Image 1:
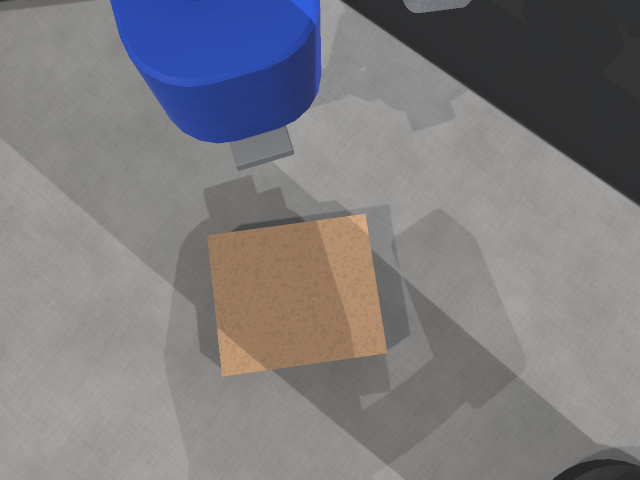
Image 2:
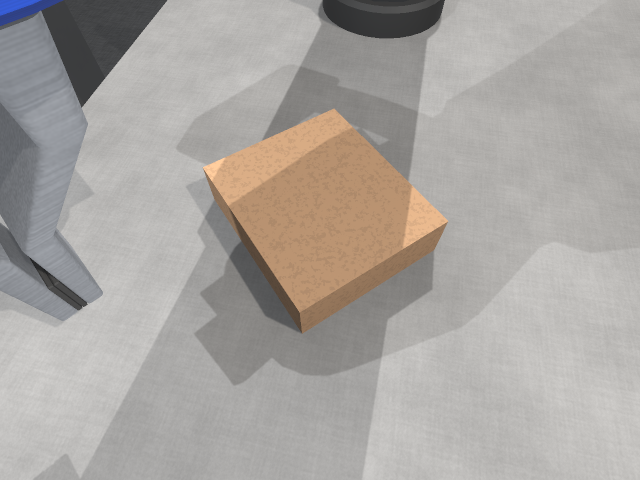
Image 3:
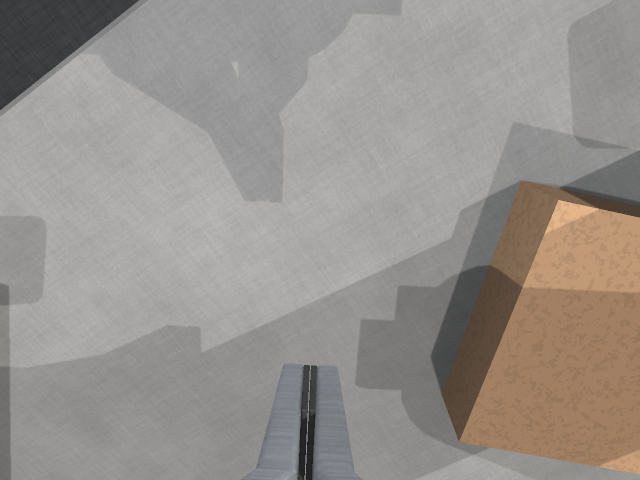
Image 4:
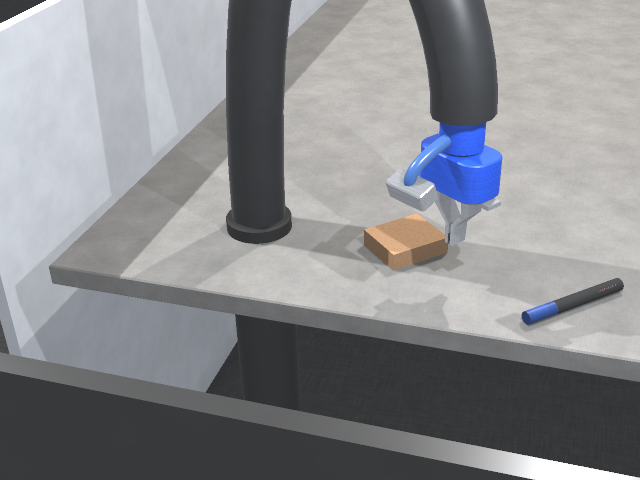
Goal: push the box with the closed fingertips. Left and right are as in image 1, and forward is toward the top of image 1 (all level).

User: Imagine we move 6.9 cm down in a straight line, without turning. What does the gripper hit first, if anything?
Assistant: The table
